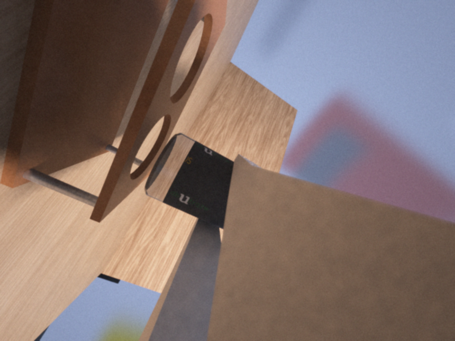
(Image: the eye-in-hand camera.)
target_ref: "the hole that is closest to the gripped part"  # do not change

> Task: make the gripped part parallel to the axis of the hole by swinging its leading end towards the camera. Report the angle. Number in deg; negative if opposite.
0

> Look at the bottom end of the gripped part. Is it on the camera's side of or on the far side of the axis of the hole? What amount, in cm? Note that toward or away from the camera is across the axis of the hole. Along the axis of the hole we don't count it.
Can't tell exactly from this view: somewhere between 0.90 cm to the camera's side and 0.30 cm to the far side. I'd look again from closer, or from another side.

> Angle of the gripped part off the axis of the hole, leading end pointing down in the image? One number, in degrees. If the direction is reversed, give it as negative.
1

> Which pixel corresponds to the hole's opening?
(152, 147)

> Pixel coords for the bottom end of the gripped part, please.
(161, 161)

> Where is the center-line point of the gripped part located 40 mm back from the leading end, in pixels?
(219, 190)

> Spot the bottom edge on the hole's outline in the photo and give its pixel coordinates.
(133, 179)

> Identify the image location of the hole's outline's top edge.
(170, 116)

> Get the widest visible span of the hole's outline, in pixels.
75 px

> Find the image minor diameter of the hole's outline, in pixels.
17 px

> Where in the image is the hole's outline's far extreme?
(158, 151)

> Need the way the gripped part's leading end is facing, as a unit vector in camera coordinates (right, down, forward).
[-0.86, -0.46, -0.21]

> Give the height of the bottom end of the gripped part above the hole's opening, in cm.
0.87 cm

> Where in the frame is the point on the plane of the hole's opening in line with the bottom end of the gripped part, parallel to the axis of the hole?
(148, 154)
